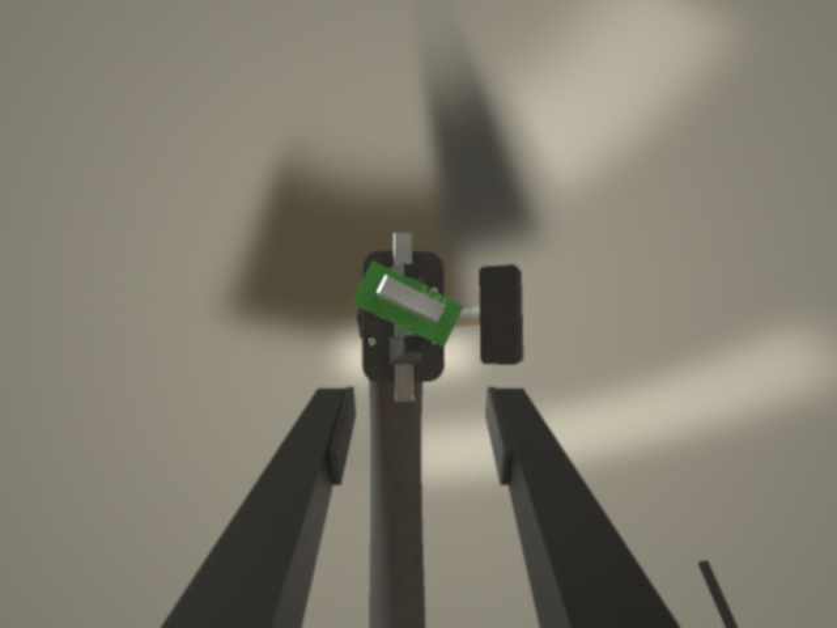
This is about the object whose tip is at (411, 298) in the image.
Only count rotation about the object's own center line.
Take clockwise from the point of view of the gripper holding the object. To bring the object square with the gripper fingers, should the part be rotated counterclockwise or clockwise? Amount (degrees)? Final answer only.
clockwise, 27 degrees

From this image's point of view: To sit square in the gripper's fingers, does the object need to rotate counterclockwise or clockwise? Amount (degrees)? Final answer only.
counterclockwise, 27 degrees

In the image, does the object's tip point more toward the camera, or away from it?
toward
